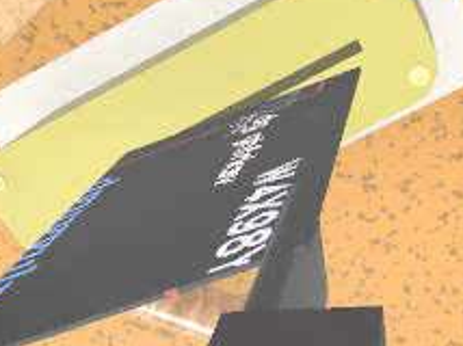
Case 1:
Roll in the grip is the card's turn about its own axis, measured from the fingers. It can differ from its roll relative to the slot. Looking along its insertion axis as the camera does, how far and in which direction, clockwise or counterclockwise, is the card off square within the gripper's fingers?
It's 17° counterclockwise off square in the fingers.
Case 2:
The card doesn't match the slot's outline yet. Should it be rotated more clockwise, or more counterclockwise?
It should be rotated more counterclockwise.
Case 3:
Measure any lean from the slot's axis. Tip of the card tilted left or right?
Right
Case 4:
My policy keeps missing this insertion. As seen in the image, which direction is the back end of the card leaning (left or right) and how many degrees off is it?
Left, 2 degrees
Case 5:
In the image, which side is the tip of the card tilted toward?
Right
